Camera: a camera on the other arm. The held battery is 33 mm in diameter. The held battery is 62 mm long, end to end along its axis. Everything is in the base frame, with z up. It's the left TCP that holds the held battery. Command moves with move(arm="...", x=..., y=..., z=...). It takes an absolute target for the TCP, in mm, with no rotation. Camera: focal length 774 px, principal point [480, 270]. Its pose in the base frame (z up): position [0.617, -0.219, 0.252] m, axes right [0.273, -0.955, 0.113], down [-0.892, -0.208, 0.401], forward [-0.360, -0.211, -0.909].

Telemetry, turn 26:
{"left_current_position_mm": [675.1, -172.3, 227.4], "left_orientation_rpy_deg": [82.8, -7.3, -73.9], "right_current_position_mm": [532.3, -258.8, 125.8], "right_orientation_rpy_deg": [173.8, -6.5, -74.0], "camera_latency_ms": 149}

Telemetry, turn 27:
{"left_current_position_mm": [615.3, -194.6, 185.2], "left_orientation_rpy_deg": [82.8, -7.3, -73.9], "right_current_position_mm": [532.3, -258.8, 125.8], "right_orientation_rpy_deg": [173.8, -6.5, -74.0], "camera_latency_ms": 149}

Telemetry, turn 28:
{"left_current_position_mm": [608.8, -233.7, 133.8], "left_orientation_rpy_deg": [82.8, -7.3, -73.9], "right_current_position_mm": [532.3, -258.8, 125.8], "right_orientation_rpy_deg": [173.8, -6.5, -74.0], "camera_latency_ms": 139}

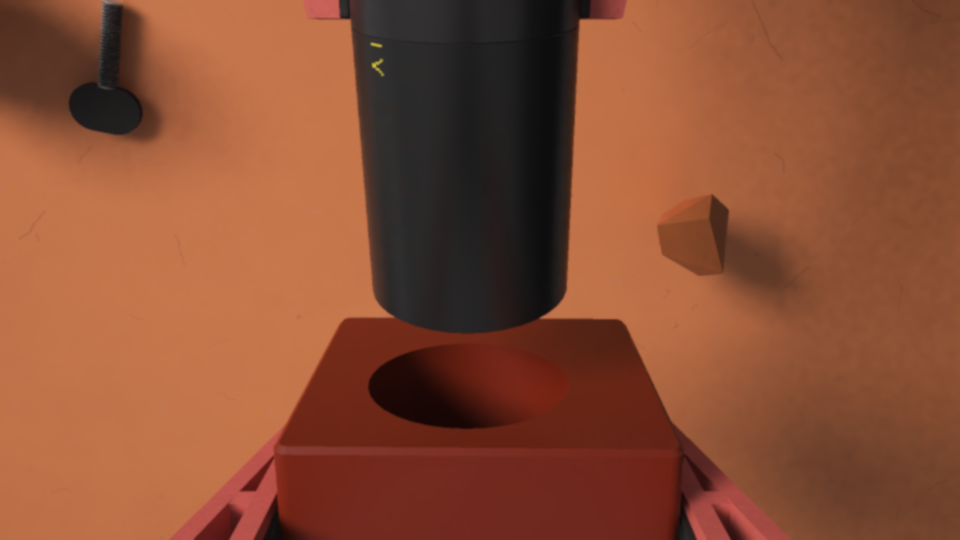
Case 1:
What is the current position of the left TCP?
[608.8, -233.7, 133.8]

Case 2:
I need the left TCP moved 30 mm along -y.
move(arm="left", x=608.8, y=-263.7, z=133.8)
